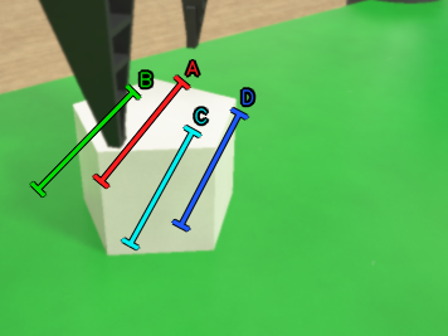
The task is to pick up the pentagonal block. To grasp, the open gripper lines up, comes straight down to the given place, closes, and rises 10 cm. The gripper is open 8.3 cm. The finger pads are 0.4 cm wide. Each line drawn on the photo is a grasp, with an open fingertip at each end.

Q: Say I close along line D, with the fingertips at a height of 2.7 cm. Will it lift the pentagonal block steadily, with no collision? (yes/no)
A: yes
